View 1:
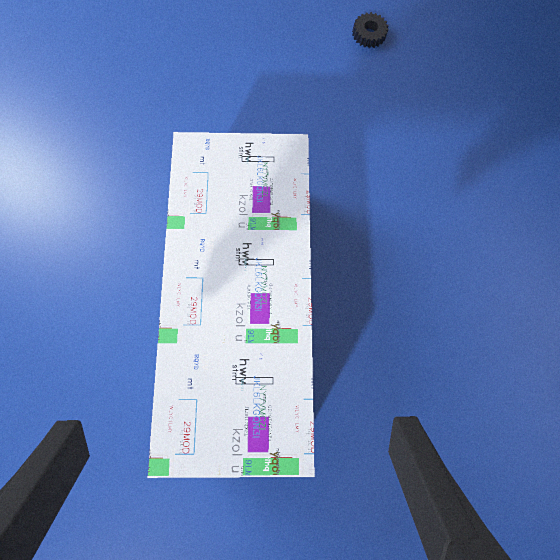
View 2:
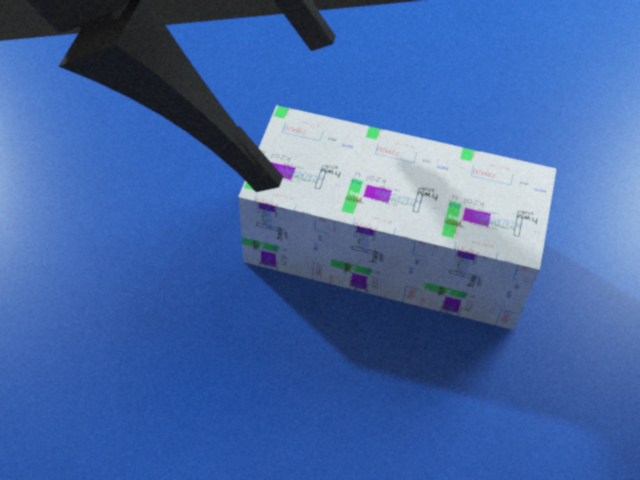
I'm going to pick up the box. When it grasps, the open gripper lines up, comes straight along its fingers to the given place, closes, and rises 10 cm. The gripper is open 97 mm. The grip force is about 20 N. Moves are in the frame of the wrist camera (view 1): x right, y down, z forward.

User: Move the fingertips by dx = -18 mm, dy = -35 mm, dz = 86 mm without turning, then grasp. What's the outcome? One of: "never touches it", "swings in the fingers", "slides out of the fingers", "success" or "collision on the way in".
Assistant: success
